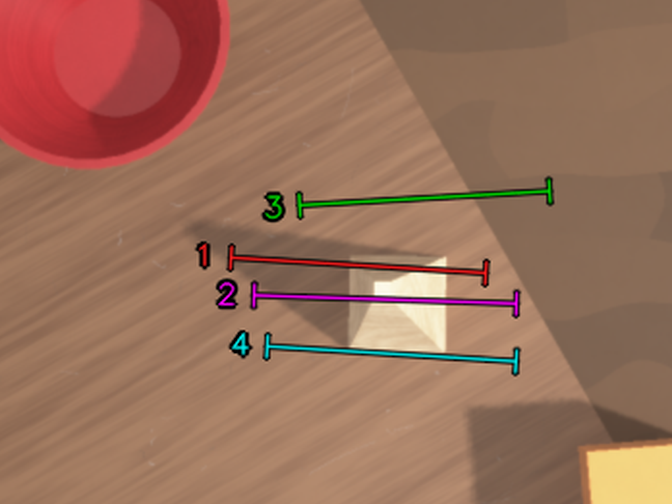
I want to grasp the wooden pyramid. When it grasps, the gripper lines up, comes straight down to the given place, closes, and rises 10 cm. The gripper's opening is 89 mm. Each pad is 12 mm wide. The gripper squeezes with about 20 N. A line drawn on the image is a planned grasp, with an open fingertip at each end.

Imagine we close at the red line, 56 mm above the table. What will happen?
It's held firmly, and lifts cleanly.
